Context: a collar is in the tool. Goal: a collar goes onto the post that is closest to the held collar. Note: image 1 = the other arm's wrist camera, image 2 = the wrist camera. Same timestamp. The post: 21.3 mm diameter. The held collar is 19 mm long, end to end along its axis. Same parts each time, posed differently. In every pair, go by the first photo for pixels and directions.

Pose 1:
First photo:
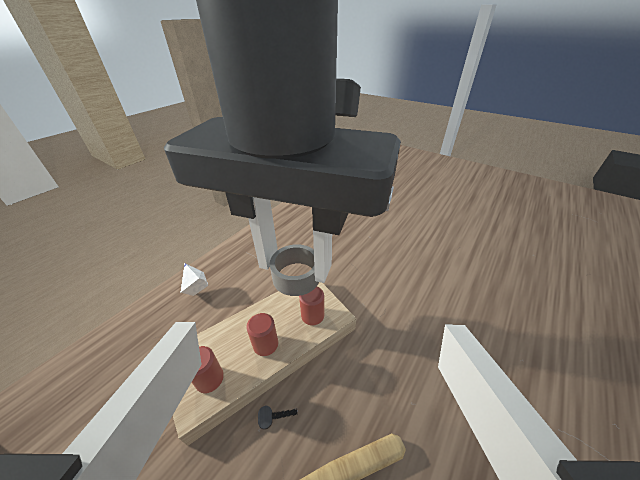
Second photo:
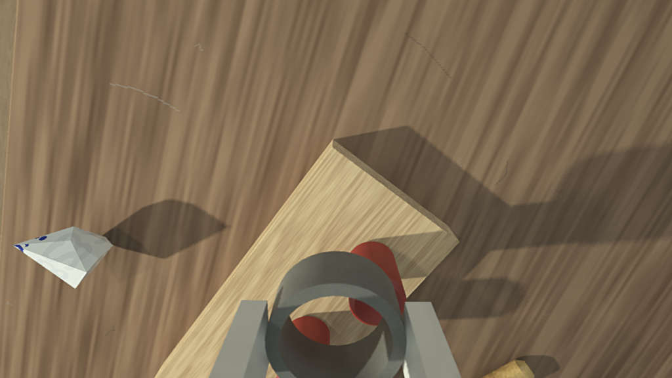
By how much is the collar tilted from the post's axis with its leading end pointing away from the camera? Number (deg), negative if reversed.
0
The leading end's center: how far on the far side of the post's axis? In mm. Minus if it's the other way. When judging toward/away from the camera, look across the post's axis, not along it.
11.7
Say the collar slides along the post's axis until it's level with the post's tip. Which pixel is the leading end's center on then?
(297, 284)

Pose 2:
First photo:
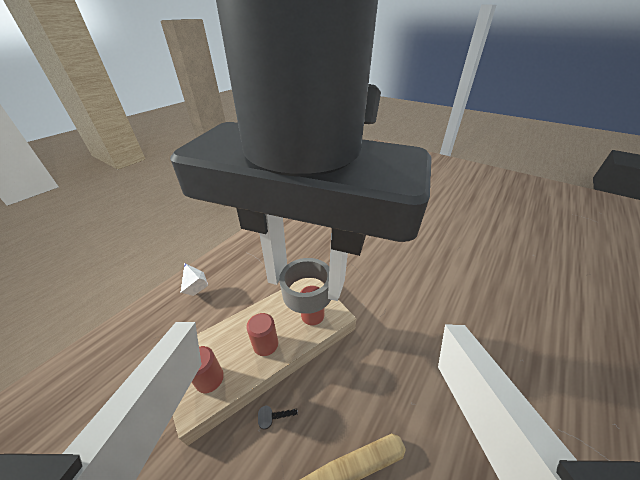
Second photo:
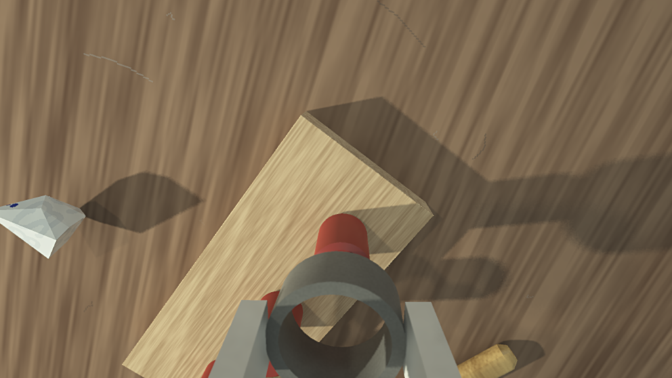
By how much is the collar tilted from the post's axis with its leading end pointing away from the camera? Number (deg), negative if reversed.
-2
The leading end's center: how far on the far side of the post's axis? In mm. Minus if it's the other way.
-6.5
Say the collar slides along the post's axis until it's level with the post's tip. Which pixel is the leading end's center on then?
(308, 300)
